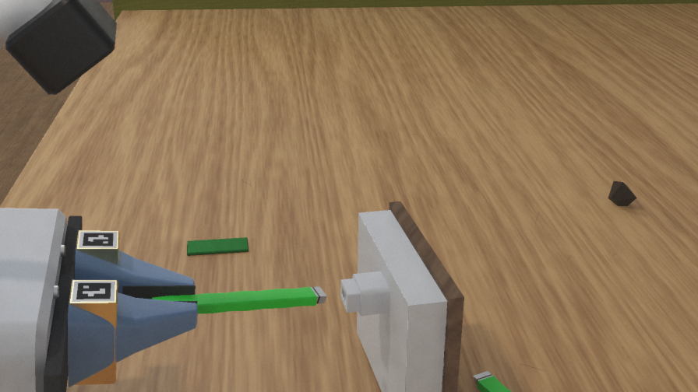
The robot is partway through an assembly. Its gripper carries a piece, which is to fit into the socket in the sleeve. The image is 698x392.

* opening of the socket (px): (343, 296)
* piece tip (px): (322, 295)
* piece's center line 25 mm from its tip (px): (269, 299)
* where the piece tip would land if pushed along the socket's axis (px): (343, 293)
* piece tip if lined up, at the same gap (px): (322, 298)

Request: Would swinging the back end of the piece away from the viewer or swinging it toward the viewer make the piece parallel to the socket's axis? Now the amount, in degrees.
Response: 13° away

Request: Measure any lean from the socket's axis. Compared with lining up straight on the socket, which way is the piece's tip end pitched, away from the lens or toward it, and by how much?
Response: Away from the lens, 13°

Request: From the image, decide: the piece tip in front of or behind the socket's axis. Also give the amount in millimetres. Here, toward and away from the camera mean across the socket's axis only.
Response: Hard to tell from this view: somewhere between 3.0 mm in front and 8.0 mm behind. I'd look again from closer, or from another side.

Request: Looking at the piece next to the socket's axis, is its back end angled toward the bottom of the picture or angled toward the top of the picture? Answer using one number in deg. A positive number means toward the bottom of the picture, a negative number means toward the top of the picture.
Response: -2

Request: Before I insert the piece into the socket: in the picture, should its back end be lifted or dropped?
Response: Dropped

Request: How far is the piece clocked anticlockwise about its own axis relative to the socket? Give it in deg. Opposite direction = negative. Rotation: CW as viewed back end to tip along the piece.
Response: 0
